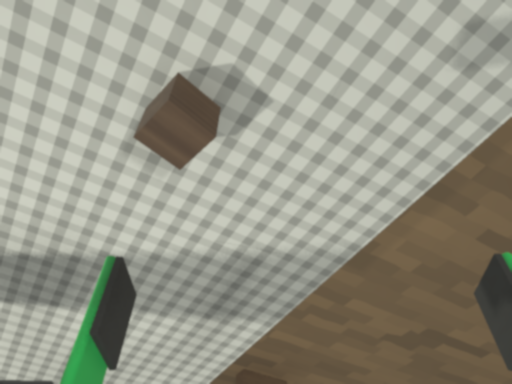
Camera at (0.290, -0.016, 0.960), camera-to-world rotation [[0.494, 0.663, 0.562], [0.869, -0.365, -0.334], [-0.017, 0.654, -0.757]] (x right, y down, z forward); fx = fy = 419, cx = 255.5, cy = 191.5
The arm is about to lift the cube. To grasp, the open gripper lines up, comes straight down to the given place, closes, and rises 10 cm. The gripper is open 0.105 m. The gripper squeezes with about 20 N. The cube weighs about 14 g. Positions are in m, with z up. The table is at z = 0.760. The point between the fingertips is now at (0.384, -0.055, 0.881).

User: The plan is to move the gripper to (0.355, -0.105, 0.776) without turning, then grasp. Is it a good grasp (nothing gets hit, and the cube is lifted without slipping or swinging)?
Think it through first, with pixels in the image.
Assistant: Open fingertips: (65, 103) and (277, 99)
Their height above the table: 0.016 m
Way in: clear.
The fingers overlap it by 0.013 m from their tips.
They meet a corner or a slope.
That's too steep for friction to hold.
Answer: No
